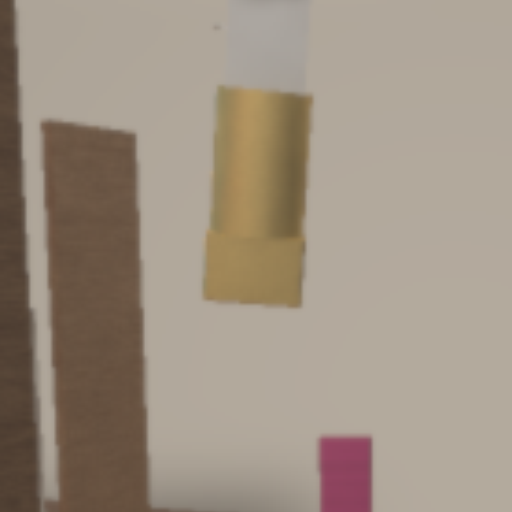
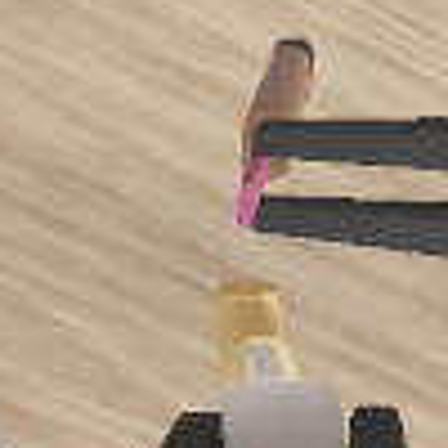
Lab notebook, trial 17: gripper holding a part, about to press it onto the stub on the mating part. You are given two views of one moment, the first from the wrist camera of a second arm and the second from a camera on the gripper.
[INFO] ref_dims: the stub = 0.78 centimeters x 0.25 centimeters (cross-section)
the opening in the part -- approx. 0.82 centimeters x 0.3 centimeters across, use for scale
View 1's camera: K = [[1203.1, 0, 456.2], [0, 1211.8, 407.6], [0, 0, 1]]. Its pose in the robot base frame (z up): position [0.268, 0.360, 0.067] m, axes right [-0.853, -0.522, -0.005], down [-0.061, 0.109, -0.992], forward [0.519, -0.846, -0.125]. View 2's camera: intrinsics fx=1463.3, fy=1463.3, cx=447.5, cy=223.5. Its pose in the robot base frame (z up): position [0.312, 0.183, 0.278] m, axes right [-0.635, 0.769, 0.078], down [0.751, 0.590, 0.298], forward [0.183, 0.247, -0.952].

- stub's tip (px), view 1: (345, 437)
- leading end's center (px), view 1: (253, 299)
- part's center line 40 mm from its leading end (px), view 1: (269, 12)
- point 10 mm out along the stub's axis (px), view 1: (344, 370)
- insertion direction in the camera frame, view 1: [0.01, 1.00, 0.08]
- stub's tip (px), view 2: (245, 205)
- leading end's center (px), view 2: (246, 323)
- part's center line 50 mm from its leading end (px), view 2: (274, 432)
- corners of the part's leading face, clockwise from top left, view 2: (216, 281), (272, 278), (275, 363), (219, 367)
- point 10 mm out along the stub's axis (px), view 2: (239, 222)
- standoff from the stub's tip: 20.6 mm
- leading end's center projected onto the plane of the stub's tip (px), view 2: (257, 279)
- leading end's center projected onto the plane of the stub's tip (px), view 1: (255, 440)
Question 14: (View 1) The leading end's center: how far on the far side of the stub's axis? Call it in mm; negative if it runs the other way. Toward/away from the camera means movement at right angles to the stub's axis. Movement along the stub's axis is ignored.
-1.7
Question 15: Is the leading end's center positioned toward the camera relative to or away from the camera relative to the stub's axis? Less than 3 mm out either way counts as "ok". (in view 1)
ok
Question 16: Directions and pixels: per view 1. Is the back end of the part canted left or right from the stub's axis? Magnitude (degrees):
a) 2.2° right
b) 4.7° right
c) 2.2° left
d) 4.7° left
b
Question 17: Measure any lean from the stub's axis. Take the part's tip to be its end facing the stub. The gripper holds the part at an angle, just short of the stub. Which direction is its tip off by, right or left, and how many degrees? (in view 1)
Left, 4.7 degrees
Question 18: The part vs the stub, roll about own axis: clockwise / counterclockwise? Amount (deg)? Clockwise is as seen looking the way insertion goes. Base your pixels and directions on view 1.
counterclockwise, 6.9°
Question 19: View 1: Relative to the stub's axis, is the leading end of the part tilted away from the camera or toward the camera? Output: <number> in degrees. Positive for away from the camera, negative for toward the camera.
9.7
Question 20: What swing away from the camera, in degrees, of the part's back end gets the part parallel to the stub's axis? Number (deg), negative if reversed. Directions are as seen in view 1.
9.7
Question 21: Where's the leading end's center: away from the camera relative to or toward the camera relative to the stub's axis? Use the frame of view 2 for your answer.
away
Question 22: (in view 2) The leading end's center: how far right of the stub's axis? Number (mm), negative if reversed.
5.6
